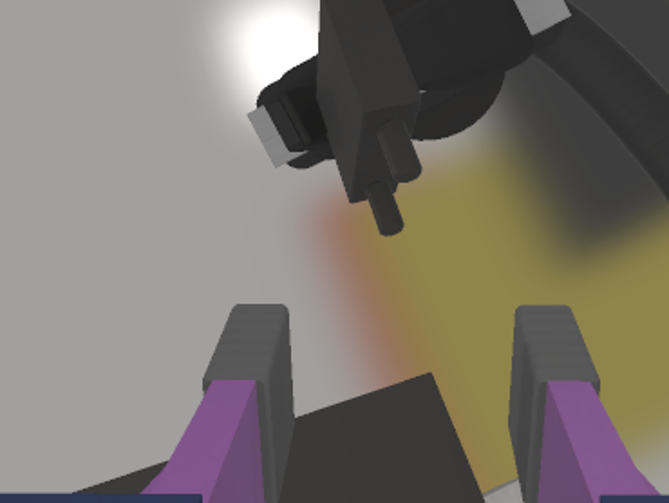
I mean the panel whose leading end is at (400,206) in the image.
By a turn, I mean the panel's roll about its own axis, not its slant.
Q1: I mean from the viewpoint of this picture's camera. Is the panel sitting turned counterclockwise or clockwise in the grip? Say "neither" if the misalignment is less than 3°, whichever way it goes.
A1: Clockwise
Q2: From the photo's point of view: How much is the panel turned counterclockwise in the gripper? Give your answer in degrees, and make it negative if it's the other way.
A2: -30
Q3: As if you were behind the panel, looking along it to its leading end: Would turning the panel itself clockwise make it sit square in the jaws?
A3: Yes
